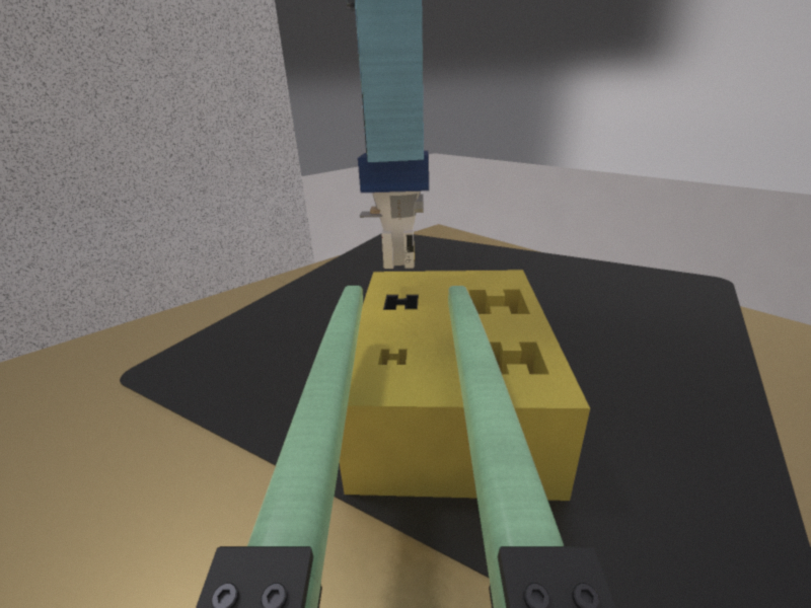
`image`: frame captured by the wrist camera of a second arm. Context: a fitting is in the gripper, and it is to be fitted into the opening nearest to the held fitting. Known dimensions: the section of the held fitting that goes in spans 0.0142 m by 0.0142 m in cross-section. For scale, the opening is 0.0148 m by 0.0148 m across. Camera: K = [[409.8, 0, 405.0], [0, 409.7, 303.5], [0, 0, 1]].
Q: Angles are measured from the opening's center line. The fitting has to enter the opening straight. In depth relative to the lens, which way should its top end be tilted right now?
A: Toward the lens
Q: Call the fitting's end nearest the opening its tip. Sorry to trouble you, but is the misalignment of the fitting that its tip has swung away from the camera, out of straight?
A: No
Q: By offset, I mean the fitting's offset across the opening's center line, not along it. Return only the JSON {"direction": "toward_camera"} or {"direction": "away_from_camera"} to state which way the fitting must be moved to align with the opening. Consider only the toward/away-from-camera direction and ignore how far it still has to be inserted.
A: {"direction": "toward_camera"}
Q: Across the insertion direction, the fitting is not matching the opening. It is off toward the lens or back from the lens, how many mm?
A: Back from the lens, 10.9 mm.
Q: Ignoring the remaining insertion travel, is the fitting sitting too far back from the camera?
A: Yes.
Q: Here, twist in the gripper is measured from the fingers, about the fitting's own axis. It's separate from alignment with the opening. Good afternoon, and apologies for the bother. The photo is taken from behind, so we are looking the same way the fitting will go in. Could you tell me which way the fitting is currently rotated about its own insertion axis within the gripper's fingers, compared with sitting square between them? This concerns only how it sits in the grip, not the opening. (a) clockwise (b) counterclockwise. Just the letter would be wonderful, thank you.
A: a
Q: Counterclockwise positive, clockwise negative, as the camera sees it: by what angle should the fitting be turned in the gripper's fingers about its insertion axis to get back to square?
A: 8.2°
